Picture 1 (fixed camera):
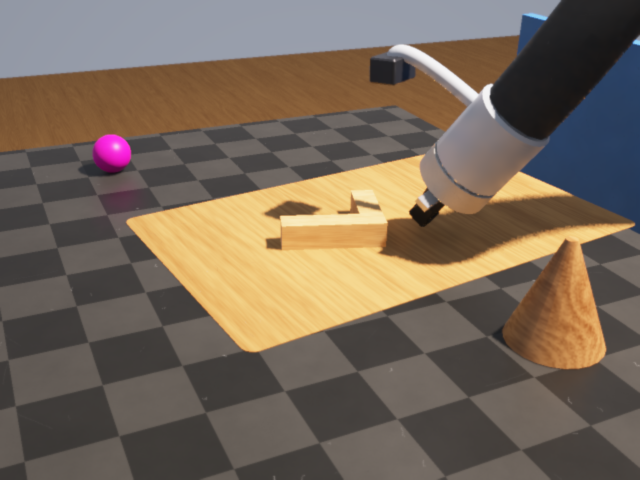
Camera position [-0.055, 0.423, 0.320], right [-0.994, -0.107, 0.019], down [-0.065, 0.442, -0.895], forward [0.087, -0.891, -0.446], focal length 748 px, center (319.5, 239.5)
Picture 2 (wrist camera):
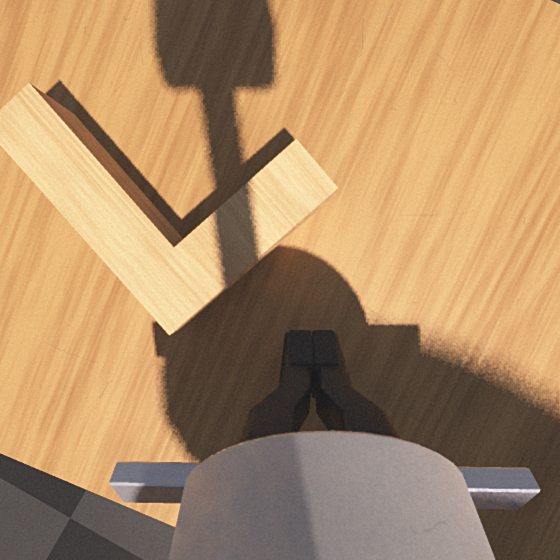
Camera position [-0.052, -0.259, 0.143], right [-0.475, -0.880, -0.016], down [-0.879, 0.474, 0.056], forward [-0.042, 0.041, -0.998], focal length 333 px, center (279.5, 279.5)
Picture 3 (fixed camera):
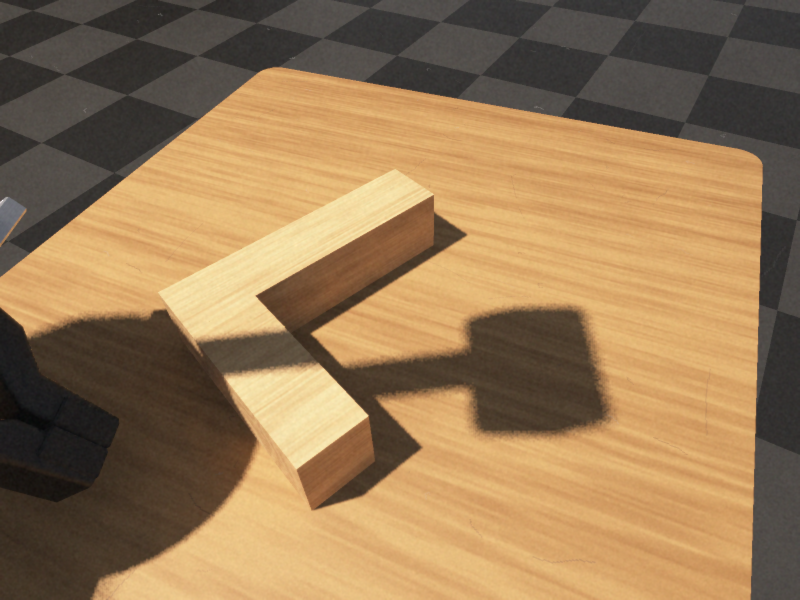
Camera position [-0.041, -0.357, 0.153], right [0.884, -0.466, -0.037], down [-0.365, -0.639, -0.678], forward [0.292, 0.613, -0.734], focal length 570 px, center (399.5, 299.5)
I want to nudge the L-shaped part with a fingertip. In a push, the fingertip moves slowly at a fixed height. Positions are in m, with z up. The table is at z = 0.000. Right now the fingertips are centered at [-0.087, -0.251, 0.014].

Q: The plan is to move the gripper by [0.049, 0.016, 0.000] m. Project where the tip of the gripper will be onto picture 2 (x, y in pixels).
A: [213, 258]

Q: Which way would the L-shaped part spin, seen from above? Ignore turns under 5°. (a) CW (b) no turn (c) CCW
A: b
